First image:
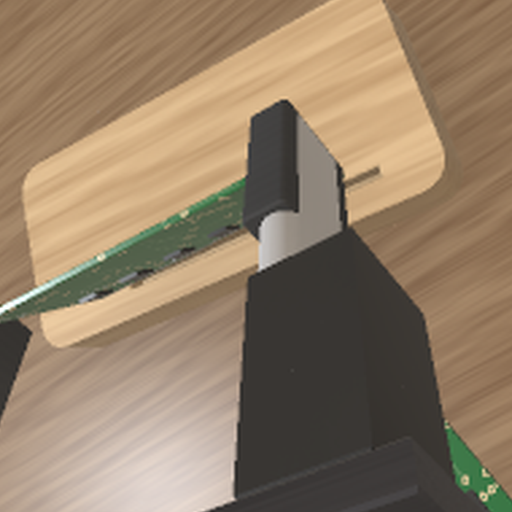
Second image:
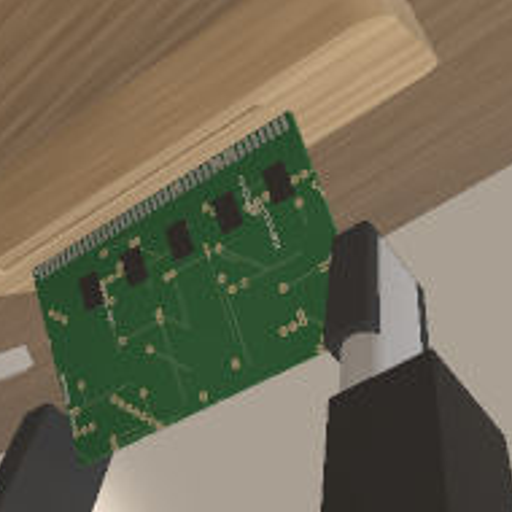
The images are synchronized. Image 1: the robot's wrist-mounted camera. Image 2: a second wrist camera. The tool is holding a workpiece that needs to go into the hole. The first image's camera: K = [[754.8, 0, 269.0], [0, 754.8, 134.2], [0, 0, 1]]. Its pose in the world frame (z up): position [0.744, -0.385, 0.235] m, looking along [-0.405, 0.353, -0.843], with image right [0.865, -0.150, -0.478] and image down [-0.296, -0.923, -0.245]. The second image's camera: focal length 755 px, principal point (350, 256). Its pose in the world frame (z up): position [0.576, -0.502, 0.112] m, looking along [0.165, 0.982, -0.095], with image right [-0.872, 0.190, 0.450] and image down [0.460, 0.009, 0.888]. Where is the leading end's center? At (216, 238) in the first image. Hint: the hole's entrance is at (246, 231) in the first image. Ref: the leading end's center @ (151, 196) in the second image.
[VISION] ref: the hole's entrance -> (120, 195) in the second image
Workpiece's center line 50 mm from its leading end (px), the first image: (110, 253)
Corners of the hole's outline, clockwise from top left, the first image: (130, 278), (375, 166), (379, 177), (132, 288)
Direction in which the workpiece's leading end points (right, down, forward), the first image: [0.38, 0.06, 0.92]
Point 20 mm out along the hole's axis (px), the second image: (156, 269)
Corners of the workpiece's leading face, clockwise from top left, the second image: (36, 266), (281, 113), (285, 116), (41, 266)
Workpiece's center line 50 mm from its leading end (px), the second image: (214, 397)
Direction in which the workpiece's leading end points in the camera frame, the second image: [-0.34, -0.89, 0.29]
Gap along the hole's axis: 4.3 mm
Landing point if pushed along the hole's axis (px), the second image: (144, 180)
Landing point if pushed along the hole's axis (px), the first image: (224, 240)

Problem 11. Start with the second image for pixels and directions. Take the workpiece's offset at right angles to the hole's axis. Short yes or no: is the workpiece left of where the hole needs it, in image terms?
No

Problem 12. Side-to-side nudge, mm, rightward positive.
-6.4 mm

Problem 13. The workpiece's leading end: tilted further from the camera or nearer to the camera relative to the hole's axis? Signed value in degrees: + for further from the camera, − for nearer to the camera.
+10

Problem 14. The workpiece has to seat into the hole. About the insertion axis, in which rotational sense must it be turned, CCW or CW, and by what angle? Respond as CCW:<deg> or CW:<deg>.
CW:2

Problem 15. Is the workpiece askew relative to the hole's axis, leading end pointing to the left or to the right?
Right

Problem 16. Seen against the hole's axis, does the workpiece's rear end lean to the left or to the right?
Left

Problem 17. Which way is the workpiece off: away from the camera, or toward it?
toward

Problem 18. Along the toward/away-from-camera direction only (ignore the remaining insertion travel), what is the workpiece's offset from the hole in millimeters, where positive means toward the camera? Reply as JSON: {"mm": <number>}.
{"mm": 3.5}

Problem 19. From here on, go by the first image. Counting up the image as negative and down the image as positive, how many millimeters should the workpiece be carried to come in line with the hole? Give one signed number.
-3.9 mm

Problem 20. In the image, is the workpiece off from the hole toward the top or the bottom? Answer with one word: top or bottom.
bottom

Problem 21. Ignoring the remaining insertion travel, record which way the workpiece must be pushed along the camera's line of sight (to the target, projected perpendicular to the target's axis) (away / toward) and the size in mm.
Toward, 6.1 mm

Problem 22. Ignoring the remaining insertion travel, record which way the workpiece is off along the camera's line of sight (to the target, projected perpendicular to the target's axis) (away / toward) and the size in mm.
Away, 6.1 mm
